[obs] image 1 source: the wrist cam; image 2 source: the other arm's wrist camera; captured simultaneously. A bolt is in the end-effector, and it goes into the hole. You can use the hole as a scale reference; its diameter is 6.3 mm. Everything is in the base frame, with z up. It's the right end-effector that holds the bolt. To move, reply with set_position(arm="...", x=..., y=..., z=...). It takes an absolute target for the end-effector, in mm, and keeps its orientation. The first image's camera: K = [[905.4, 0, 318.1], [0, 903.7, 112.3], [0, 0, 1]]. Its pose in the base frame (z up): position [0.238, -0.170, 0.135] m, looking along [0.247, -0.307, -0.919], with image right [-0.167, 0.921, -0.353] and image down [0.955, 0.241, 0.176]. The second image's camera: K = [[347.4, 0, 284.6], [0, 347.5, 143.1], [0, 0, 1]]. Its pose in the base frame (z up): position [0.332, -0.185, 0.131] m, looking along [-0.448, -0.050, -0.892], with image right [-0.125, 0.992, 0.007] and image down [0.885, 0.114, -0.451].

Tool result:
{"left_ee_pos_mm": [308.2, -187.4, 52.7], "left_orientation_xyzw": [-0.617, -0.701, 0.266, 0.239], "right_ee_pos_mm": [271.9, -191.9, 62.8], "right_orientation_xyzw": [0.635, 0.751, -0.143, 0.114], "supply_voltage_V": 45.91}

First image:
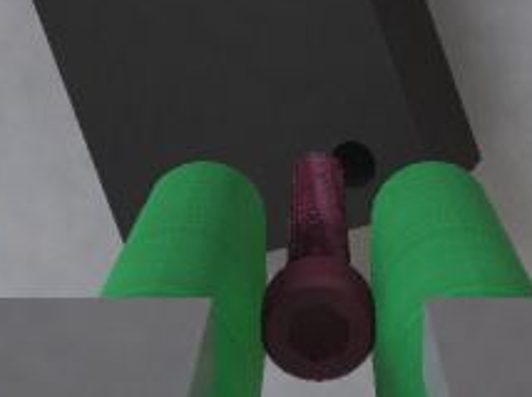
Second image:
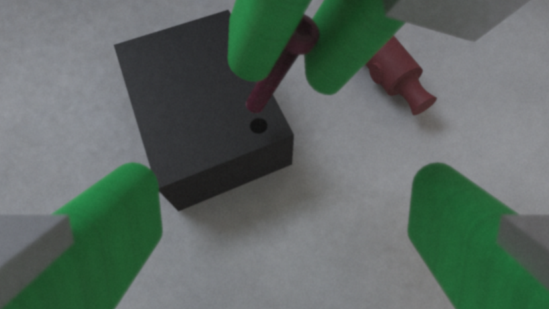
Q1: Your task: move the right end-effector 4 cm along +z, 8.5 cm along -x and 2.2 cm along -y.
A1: set_position(arm="right", x=186.9, y=-213.9, z=102.8)
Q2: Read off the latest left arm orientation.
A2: [-0.617, -0.701, 0.266, 0.239]
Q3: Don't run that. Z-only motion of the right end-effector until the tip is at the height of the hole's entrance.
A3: set_position(arm="right", x=271.9, y=-191.9, z=52.1)
